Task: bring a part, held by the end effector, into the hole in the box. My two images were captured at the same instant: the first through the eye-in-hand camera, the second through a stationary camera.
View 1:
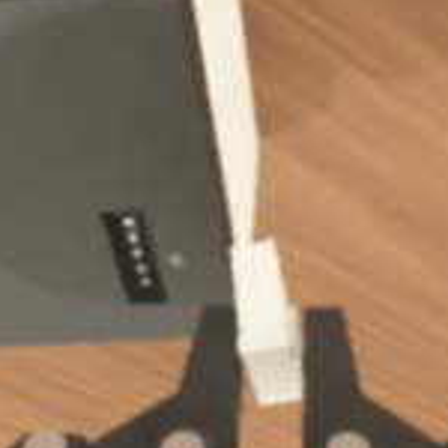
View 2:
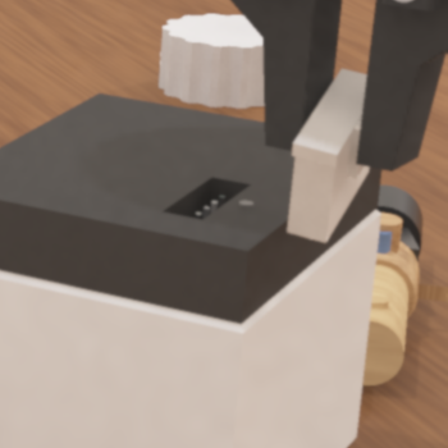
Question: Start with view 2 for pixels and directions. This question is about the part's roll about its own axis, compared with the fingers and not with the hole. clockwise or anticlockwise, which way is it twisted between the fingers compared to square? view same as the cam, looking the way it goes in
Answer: anticlockwise

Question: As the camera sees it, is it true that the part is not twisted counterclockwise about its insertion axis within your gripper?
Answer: No

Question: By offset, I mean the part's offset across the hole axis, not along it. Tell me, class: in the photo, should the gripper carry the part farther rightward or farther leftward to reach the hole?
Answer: It should carry it farther leftward.

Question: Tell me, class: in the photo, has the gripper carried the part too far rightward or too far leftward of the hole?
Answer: It has carried it too far rightward.

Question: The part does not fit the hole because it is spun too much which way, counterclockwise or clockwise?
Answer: counterclockwise

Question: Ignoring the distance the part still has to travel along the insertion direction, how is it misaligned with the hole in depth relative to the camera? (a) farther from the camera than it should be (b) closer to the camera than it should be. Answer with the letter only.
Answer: b

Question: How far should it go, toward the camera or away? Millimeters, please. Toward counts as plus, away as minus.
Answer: -6.8 mm

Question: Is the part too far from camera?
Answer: No

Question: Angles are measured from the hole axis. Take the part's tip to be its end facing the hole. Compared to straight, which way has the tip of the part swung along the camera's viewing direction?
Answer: Away from the camera
